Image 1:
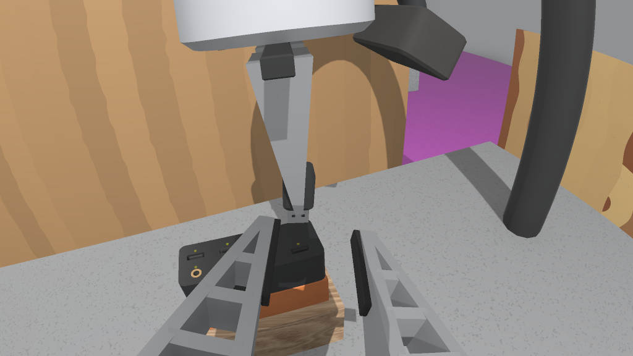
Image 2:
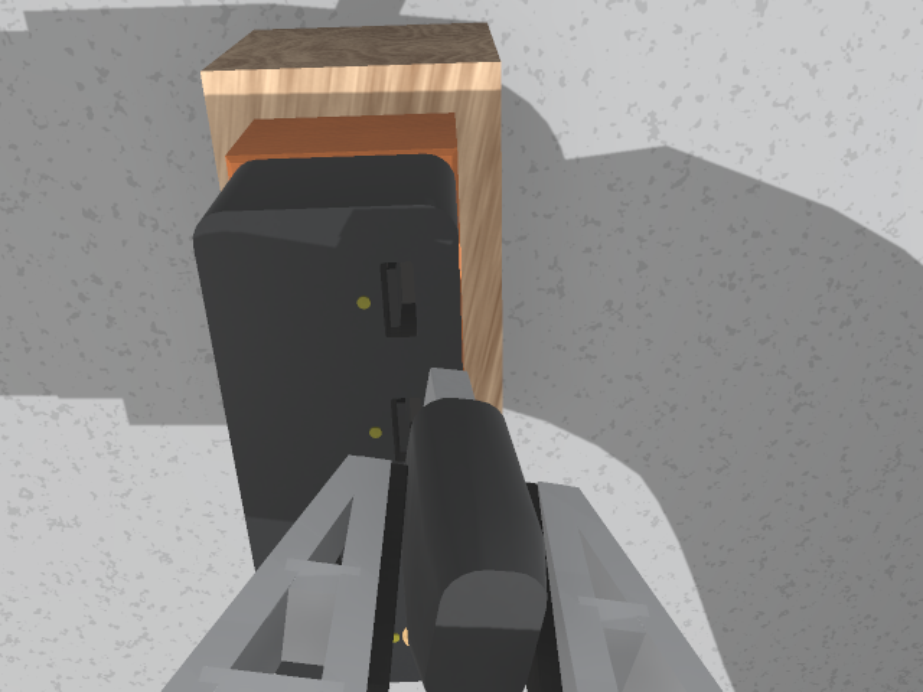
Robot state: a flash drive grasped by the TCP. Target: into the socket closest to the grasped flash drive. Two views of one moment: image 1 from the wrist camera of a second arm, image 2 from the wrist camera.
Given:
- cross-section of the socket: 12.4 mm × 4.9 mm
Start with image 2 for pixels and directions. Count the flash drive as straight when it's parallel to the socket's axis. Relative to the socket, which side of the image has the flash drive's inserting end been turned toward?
Left
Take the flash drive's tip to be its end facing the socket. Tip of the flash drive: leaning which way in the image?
Left
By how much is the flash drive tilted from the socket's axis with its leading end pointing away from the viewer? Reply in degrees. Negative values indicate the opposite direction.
4.9
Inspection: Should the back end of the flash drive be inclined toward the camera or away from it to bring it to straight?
The back end should be inclined 4.9° away from the camera.
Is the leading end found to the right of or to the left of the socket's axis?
Right
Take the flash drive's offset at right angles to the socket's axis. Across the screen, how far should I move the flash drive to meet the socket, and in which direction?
6.2 mm to the left
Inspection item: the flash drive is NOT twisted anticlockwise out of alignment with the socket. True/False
True
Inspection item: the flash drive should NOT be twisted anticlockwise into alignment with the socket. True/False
False
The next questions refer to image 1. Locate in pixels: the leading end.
(297, 220)
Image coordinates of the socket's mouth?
(300, 249)
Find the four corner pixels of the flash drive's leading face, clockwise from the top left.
(287, 218), (307, 217), (308, 222), (287, 223)
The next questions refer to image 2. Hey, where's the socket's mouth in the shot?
(399, 300)
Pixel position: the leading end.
(440, 413)
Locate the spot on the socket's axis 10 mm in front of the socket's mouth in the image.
(396, 331)
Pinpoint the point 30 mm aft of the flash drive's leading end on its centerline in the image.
(472, 578)
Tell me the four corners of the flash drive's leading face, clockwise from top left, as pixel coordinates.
(430, 366), (468, 370), (451, 458), (414, 455)
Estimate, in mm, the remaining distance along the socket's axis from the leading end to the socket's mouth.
30.2 mm
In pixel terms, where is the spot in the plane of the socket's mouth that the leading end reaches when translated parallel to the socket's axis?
(440, 303)
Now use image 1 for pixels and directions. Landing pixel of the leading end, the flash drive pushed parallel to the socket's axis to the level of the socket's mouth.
(301, 256)
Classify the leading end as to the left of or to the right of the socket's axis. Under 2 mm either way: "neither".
neither
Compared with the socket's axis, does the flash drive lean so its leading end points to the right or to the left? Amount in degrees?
Left, 5.3 degrees
